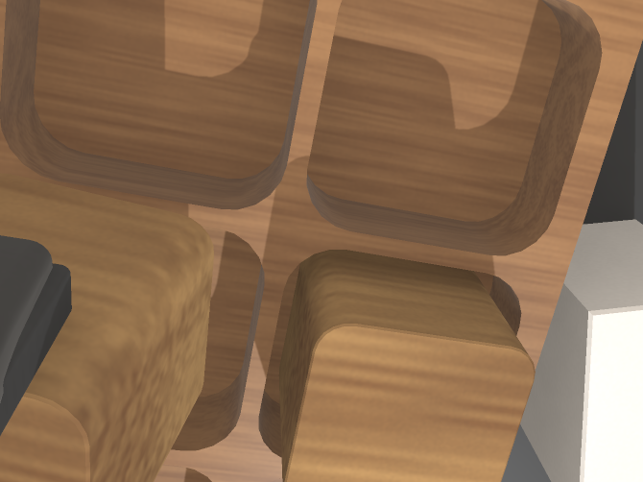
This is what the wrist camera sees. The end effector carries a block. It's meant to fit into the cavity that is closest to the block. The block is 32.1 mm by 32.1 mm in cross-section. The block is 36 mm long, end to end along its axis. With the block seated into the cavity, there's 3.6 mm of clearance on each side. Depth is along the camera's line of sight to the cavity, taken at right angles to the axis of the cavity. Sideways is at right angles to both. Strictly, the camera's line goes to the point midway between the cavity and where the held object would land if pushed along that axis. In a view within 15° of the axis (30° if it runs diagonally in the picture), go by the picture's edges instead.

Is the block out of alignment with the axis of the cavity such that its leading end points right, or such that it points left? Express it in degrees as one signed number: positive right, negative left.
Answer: 10.0
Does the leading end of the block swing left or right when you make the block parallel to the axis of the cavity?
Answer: left
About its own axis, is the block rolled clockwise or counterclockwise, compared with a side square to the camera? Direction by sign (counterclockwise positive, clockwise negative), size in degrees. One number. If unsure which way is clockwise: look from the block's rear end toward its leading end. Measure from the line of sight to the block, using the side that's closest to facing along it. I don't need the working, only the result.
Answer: 30.5
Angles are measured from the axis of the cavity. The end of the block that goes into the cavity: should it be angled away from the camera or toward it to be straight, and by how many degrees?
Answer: Away from the camera, 15.7°
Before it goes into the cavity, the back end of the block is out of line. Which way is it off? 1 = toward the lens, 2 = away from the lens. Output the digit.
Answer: 2
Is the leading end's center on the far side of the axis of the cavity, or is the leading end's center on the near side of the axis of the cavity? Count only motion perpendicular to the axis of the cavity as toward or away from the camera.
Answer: near side
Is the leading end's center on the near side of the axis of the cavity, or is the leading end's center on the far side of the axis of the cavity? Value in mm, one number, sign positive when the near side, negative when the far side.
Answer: 9.1
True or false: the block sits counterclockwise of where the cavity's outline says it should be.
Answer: True.
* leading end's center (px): [97, 294]
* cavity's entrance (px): [124, 335]
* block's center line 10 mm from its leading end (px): [62, 336]
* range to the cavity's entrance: 12.9 cm
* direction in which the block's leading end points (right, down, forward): [0.14, -0.51, 0.85]
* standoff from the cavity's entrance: 8.8 mm
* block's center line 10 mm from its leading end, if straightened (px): [81, 326]
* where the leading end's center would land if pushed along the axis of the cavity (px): [108, 271]
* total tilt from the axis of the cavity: 18.5°
